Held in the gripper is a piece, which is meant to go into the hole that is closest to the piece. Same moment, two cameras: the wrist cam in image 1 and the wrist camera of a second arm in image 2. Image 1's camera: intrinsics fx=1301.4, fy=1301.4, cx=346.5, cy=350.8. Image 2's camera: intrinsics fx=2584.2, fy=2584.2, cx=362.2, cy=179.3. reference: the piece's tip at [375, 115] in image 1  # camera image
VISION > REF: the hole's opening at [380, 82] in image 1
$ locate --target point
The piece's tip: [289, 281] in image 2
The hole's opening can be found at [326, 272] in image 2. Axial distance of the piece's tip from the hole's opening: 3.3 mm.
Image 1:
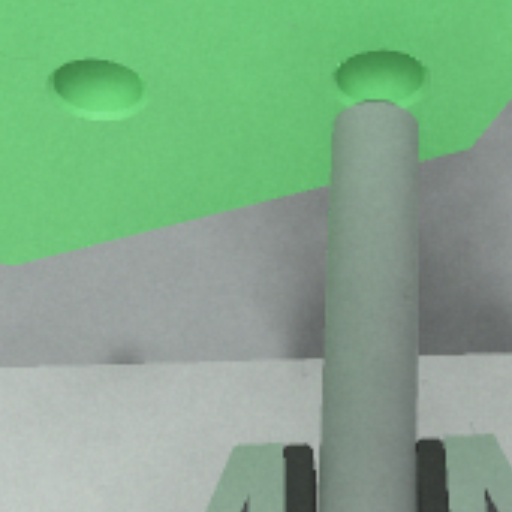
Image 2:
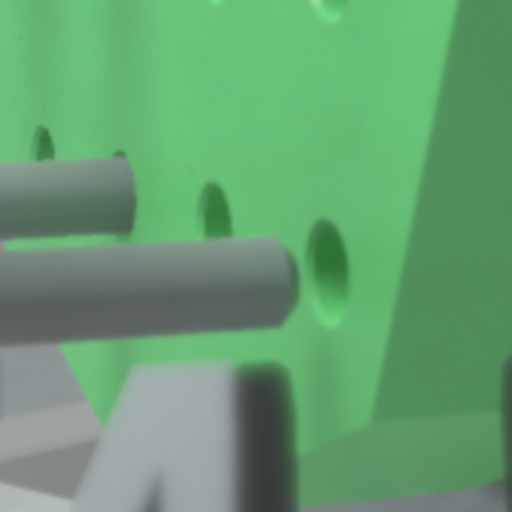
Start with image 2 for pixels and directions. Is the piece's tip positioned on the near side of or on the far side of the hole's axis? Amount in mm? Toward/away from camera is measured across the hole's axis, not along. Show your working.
Image 2: leading end at [289, 281], hole at [326, 272]
Image 1: leading end at [375, 115], hole at [380, 82]
Let g be the gap along the axis, d the offset away from image 2's camera, and s the offset downward in image 2
s ≈ 0.5 mm
In image 2 it looks 3.2 mm out along the axis: 0.91 g + 0.4 d = 3.2
In image 1 it looks -0.5 mm across the axis (right is positive): -0.99 d + 0.15 s = -0.5
Solving: g = 3.3 mm, d = 0.6 mm
Answer: far side, 0.6 mm
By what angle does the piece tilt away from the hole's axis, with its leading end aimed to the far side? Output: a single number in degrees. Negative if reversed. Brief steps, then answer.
Leading end at [289, 281]
20 mm back along its center line: [66, 295]
If it were straight, that would be at [70, 296]
The difference has a component of 3.7 px to the far side
At about 3.73 px/mm, that's 3.7 / 3.73 = 1.0 mm
Its tail end leans asin(1.0 / 20) = 3° that way, so its leading end points to the near side
Answer: -3
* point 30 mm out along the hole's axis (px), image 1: [391, 373]
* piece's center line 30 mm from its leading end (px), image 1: [369, 412]
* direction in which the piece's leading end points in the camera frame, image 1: [0.03, -0.91, 0.42]
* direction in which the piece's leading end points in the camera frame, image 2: [0.93, -0.04, 0.37]
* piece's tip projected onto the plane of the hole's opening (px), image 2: [324, 279]
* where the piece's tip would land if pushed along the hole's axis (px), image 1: [374, 86]
